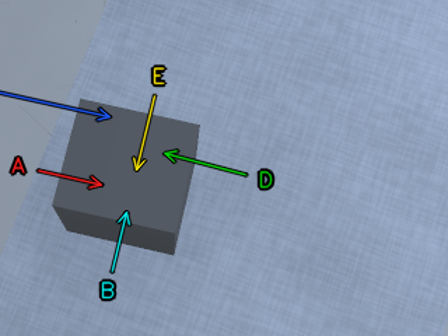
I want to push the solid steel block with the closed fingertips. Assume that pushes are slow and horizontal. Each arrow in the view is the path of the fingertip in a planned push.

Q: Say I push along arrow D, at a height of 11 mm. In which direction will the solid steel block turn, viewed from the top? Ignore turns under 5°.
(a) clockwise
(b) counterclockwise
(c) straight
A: b
